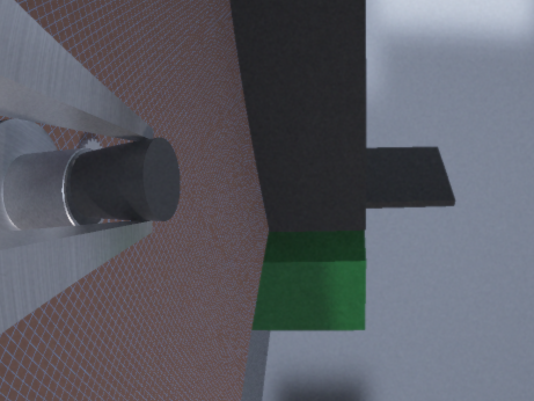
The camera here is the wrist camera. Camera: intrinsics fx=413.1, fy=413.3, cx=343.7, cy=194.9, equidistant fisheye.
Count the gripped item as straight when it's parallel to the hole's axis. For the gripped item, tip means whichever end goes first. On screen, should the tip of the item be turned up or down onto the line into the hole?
up
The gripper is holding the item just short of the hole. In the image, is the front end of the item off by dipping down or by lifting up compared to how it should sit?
down
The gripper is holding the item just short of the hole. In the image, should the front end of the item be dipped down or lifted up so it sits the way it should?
up
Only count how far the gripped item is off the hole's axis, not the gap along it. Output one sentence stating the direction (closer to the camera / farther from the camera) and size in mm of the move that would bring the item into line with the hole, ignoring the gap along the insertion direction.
Move it 1.3 mm farther from the camera.
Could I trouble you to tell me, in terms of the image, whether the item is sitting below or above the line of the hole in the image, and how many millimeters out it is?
Above, 2.0 mm
